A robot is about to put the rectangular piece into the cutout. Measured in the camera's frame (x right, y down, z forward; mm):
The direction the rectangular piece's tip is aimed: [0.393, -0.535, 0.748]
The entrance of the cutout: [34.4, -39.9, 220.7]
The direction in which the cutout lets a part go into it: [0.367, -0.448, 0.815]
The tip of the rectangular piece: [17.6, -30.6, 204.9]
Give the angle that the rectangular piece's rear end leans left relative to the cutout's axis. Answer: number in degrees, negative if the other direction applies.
2
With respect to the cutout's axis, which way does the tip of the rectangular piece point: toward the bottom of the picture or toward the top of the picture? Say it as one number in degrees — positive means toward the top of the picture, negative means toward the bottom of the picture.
6
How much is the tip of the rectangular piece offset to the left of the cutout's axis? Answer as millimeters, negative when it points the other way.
8.9
